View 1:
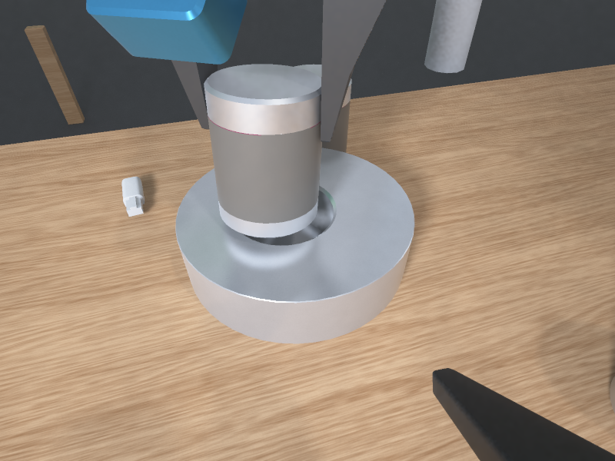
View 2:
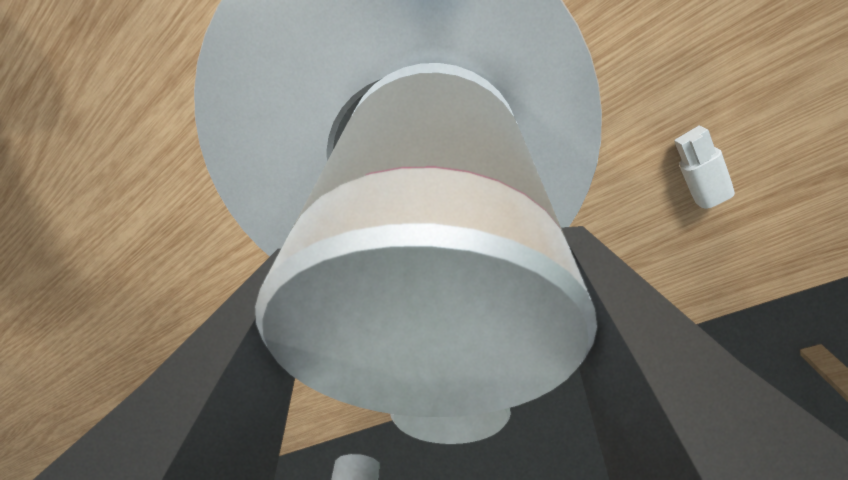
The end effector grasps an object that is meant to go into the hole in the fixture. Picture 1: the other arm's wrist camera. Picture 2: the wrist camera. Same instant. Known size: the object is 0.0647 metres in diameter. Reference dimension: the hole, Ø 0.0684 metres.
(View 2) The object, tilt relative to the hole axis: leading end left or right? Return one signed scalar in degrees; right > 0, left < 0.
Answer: 0
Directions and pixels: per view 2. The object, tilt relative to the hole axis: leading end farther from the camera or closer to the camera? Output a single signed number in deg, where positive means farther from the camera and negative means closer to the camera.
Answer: -5
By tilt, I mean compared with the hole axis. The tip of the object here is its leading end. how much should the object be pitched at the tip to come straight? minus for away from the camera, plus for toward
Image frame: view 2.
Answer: -5°
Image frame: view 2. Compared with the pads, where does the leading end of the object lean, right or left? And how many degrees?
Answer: Right, 1°
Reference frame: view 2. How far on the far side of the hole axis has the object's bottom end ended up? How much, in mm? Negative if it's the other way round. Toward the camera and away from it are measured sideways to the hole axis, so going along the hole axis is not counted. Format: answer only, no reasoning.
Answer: -9.2
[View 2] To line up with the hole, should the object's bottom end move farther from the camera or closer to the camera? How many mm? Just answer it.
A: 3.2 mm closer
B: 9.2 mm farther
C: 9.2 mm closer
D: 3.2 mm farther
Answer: B
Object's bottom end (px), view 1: (269, 209)
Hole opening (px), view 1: (284, 208)
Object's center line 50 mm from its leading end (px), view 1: (267, 139)
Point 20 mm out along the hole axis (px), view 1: (282, 184)
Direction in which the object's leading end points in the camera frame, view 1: [-0.04, 0.79, 0.62]
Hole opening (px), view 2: (414, 170)
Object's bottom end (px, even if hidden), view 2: (432, 153)
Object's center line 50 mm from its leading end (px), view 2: (428, 240)
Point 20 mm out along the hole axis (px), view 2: (411, 193)
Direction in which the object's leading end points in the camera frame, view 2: [0.04, -0.67, 0.74]
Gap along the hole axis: 4.1 mm
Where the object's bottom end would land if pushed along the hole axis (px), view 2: (432, 149)
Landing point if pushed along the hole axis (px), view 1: (269, 214)
